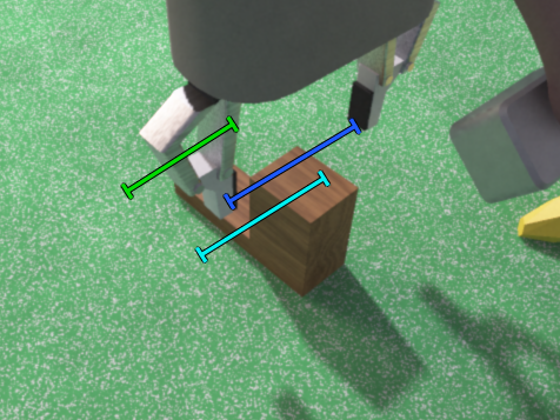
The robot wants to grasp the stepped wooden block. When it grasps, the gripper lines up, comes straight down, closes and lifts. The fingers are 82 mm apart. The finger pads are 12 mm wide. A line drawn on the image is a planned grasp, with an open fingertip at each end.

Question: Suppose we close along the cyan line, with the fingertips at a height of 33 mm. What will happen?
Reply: It's held firmly, and lifts cleanly.
